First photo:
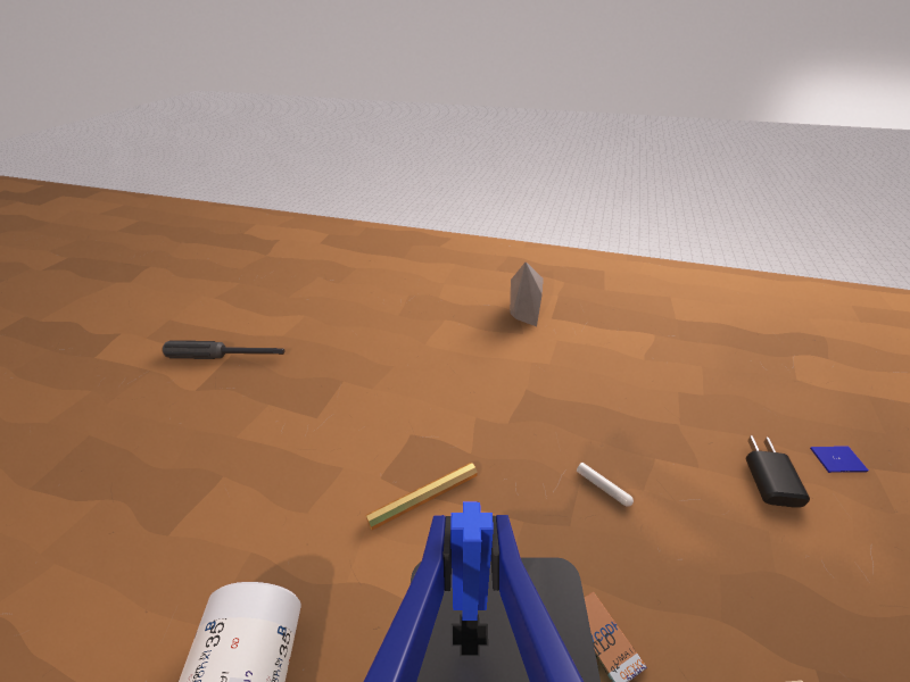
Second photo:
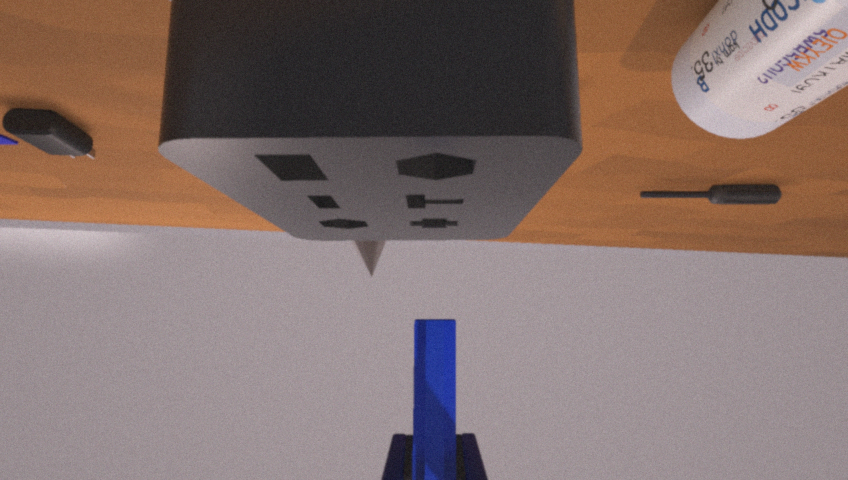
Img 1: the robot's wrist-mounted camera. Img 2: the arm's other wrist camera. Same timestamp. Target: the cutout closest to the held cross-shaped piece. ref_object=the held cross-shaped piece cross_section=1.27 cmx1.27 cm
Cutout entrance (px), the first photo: (469, 634)
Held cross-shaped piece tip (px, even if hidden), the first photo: (469, 602)
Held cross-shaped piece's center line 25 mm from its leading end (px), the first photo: (470, 573)
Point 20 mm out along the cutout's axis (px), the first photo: (469, 616)
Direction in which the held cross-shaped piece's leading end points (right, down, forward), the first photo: [0.00, 0.78, 0.62]
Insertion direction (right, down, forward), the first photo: [0.01, 0.78, 0.62]
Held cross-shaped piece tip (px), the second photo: (435, 319)
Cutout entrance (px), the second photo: (434, 223)
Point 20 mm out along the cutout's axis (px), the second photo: (434, 286)
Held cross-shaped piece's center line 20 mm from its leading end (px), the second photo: (434, 385)
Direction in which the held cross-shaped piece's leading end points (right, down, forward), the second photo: [0.01, -0.99, 0.16]
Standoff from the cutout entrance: 30.2 mm
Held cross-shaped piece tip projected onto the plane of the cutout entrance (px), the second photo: (434, 224)
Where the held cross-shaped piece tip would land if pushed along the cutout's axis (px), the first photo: (469, 632)

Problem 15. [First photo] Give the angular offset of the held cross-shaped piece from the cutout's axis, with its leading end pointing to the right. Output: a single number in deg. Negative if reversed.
-1

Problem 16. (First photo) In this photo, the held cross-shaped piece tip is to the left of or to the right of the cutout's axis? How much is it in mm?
0.0 mm
